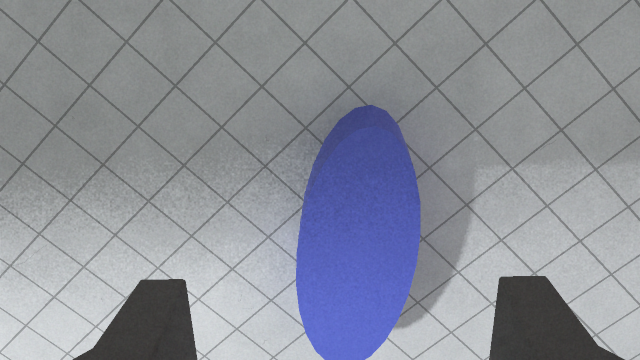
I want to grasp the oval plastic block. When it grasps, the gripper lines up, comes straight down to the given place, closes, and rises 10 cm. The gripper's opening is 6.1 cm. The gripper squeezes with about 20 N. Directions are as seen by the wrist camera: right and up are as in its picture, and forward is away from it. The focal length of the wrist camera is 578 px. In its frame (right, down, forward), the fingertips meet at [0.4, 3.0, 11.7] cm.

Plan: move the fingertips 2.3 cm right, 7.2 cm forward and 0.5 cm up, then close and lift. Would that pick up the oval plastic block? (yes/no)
no
